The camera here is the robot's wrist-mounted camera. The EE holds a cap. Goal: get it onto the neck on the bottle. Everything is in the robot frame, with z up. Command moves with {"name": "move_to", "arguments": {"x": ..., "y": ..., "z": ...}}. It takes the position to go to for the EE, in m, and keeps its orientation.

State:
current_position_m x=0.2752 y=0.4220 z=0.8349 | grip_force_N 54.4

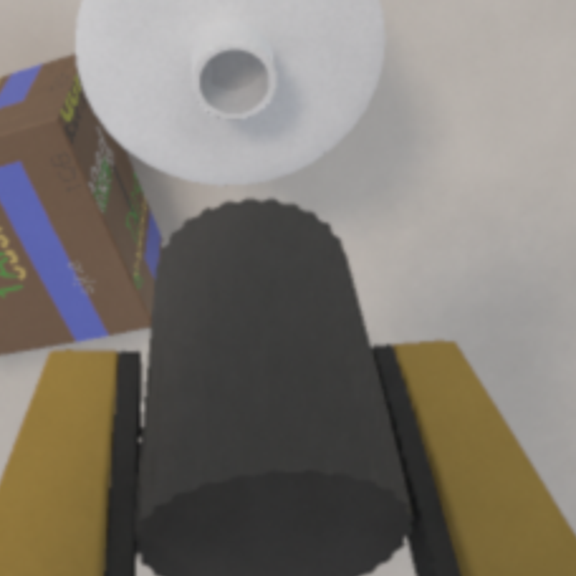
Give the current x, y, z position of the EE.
x=0.2752 y=0.4220 z=0.8349
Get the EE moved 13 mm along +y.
{"name": "move_to", "arguments": {"x": 0.2752, "y": 0.4350, "z": 0.8349}}
